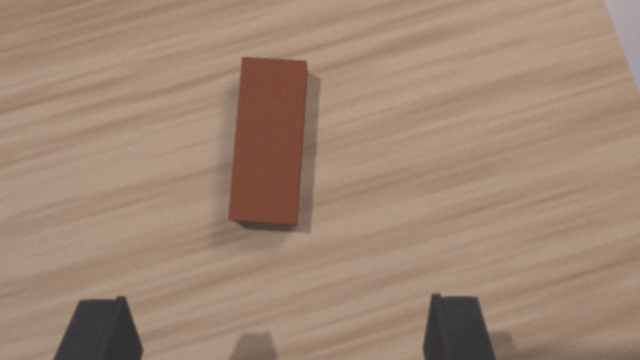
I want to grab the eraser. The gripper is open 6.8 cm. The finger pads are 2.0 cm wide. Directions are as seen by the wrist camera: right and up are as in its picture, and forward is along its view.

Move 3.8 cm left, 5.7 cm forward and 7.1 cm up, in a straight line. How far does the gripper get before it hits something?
About 8.8 cm
